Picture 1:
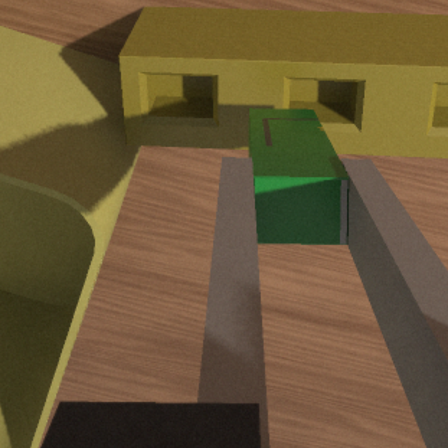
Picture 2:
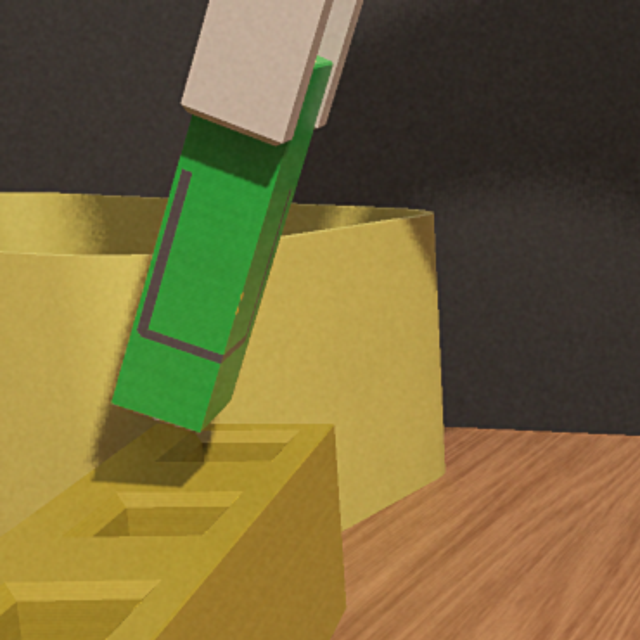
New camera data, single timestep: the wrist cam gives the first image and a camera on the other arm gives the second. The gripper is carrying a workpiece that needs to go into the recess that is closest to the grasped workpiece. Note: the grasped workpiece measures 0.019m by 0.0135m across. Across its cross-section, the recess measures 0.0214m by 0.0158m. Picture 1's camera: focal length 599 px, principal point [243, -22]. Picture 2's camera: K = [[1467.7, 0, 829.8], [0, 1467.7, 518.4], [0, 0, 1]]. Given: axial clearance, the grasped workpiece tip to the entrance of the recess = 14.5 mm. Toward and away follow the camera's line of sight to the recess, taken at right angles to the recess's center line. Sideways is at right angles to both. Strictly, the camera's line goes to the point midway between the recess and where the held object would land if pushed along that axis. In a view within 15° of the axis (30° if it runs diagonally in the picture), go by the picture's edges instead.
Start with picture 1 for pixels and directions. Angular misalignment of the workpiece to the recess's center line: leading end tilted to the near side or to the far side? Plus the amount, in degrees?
20° to the far side
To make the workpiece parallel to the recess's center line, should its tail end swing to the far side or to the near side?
Far side
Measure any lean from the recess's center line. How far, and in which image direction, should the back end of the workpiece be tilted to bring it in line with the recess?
5° to the left
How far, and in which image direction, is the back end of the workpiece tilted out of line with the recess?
5° to the right
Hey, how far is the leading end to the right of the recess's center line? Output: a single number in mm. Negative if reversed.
-13.3
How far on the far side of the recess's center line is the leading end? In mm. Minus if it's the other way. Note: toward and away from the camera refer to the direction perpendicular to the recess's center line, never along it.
-1.1
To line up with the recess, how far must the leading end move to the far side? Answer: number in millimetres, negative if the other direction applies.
1.1
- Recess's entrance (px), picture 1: [323, 105]
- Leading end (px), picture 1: [280, 131]
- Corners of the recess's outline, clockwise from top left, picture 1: [290, 82], [358, 85], [355, 127], [288, 125]
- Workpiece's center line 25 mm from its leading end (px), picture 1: [287, 157]
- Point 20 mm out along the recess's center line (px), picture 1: [327, 144]
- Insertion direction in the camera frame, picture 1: [0.06, -0.36, 0.93]
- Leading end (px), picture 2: [173, 404]
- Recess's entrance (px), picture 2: [157, 513]
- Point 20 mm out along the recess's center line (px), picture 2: [144, 386]
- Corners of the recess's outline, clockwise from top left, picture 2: [79, 533], [125, 495], [227, 494], [192, 531]
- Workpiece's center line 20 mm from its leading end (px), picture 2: [206, 289]
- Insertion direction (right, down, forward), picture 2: [-0.03, 0.96, 0.27]
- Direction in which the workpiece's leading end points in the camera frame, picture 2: [-0.38, 0.89, 0.26]
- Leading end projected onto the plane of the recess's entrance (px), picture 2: [181, 490]
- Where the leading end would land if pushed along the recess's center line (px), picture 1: [280, 103]
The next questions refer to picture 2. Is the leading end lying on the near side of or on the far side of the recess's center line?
Far side
